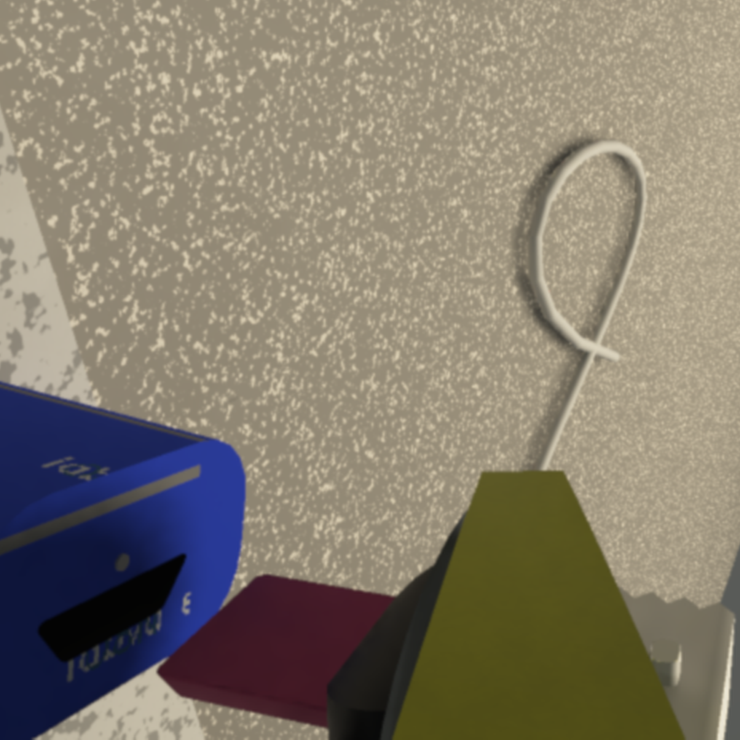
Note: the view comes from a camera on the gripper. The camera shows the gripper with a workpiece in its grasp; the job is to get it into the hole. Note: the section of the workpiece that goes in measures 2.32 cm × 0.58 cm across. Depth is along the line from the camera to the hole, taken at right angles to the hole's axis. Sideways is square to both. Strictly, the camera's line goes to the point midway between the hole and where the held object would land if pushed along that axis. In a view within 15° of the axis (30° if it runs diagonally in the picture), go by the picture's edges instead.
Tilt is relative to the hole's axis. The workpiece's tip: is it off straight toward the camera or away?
Toward, by 3°.
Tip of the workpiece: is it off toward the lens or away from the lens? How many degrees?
Toward the lens, 3°
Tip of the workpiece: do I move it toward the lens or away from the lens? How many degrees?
Away from the lens, 3°
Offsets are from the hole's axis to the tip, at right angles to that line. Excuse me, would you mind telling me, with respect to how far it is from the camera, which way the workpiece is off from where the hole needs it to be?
Too far from the camera
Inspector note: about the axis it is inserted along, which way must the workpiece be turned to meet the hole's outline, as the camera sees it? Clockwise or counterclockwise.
clockwise
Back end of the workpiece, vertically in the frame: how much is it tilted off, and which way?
7°, up
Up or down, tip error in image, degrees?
Down 7°
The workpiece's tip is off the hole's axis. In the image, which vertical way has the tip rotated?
Down
